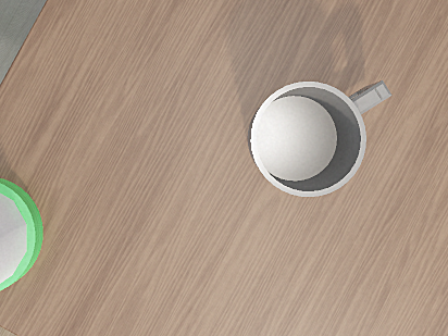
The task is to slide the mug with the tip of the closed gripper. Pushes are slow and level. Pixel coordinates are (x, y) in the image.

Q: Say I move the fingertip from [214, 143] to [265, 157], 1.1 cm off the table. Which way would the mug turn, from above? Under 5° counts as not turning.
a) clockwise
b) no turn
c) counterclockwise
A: c
